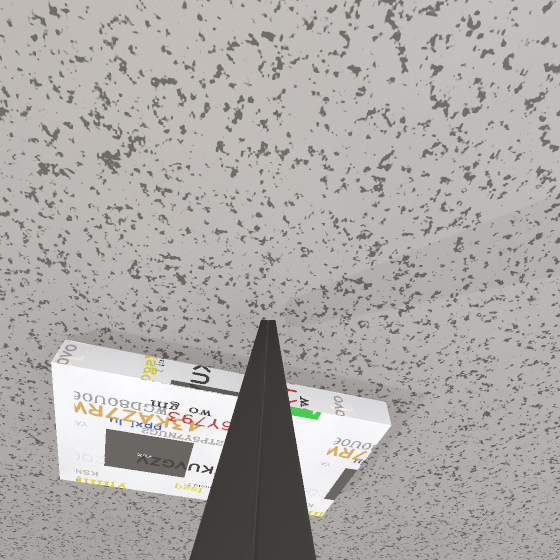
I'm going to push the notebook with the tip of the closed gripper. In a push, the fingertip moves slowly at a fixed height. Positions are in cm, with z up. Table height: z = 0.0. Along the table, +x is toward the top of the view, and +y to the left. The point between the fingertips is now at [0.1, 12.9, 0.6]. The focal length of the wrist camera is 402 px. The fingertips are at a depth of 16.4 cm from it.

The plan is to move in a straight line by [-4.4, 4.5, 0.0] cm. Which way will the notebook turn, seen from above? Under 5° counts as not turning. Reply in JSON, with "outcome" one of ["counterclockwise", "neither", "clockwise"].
{"outcome": "counterclockwise"}

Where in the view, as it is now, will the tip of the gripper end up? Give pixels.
[174, 397]

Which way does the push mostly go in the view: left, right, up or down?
left

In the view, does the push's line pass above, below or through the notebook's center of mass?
Above it
